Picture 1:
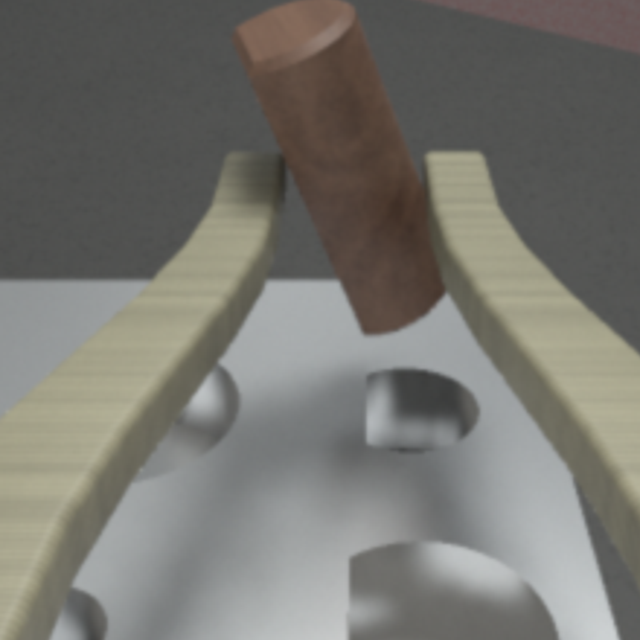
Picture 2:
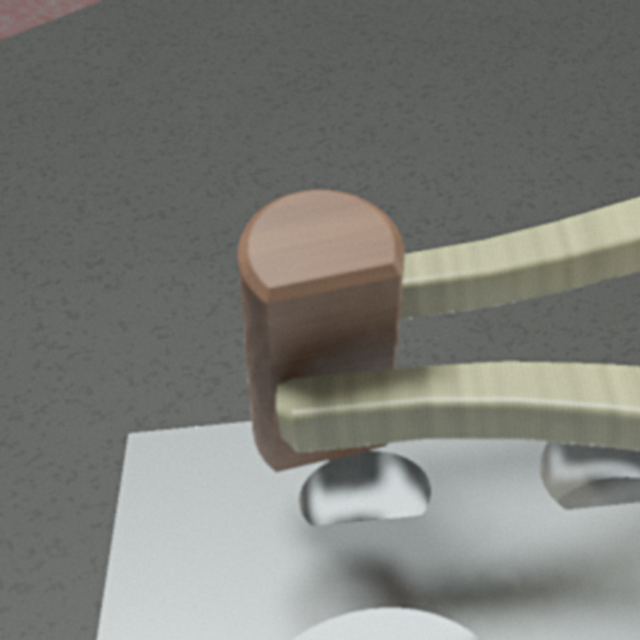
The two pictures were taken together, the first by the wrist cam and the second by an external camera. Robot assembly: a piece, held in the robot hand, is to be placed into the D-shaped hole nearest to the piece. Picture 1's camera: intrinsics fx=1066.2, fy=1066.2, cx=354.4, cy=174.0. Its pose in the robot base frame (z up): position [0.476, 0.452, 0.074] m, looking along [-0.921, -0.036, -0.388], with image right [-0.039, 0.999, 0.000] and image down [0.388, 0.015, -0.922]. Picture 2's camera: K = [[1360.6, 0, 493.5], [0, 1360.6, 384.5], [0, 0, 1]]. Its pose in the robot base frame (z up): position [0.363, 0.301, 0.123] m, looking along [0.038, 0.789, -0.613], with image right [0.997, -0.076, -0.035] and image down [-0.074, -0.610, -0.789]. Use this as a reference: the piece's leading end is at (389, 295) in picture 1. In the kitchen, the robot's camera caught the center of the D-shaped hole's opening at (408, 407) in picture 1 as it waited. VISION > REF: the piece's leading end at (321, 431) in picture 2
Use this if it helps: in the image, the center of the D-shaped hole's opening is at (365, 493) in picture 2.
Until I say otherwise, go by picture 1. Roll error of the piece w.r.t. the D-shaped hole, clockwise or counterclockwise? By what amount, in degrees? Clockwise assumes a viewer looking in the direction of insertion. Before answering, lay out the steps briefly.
Across its tip, its midline runs from (347, 314) to (430, 276)
Matched to the D-shaped hole, that would run from (345, 309) to (432, 282)
So it's rolled about 13° counterclockwise
=> counterclockwise, 13°

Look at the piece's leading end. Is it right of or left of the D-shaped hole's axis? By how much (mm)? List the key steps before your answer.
Tip at (389, 295), D-shaped hole at (408, 407)
Gap along the axis ≈ 15.1 mm
Pushed straight in, it lands at (387, 387)
Its miss has a component of 20.6 px left
Scale that way ≈ 7.03 px/mm
Offset = 20.6 / 7.03 = 2.9 mm
=> left, 2.9 mm

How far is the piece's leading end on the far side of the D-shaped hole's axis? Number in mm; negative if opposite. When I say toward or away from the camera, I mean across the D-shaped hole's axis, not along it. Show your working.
Picture 1: tip at (389, 295), D-shaped hole at (408, 407)
Picture 2: tip at (321, 431), D-shaped hole at (365, 493)
Let g be the gap along the axis, d the offset away from picture 1's camera, and s the offset to the right in picture 1
s ≈ -2.9 mm
In picture 1 it looks 15.1 mm out along the axis: 0.82 g + 0.58 d + 0.01 s = 15.1
In picture 2 it looks -4.9 mm across the axis (right is positive): -1.0 d + 0.09 s = -4.9
Solving: g = 15.2 mm, d = 4.6 mm
=> 4.6

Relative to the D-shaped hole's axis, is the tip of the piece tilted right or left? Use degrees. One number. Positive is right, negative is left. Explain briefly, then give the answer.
Tip at (389, 295)
30 mm back along its center line: (311, 112)
If it were straight, that would be at (392, 90)
The difference has a component of 78.7 px left
At about 7.86 px/mm, that's 78.7 / 7.86 = 10.0 mm
Its back end leans asin(10.0 / 30) = 19° that way, so its tip points right
=> 19

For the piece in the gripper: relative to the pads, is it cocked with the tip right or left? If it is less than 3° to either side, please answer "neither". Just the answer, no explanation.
right

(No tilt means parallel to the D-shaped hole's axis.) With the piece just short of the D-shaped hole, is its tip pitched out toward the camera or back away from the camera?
Back away from the camera

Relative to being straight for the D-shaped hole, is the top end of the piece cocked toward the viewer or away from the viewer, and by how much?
Toward the viewer, 7°
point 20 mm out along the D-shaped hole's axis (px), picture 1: (411, 281)
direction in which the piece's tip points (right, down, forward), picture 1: [0.34, 0.82, 0.46]
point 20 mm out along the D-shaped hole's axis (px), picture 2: (351, 389)
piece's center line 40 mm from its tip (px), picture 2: (322, 255)
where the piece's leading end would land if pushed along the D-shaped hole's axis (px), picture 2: (333, 509)

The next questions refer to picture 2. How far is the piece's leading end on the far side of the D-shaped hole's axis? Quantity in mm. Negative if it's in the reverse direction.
-2.4

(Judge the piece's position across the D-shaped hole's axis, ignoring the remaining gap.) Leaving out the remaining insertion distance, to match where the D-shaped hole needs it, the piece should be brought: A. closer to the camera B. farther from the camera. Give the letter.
B
